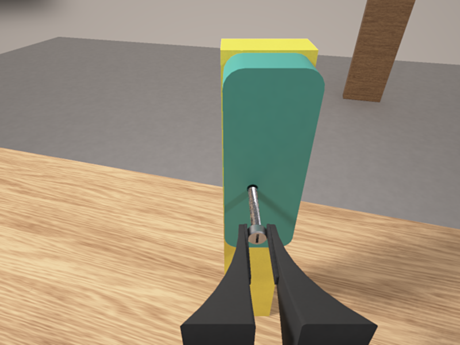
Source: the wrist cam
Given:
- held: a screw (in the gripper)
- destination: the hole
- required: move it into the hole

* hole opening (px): (252, 188)
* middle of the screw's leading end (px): (252, 190)
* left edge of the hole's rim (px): (246, 189)
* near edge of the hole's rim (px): (252, 184)
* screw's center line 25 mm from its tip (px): (256, 232)
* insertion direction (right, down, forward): [0.00, -0.61, 0.79]
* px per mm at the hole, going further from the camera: 1.6
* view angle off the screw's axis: 41°
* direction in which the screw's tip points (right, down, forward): [0.00, -0.61, 0.79]

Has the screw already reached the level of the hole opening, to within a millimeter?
yes
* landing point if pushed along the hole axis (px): (252, 189)
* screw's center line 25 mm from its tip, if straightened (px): (256, 232)

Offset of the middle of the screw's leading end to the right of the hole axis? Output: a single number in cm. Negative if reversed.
0.0

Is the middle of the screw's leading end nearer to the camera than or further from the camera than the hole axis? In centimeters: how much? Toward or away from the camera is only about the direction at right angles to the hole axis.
further, 0.1 cm
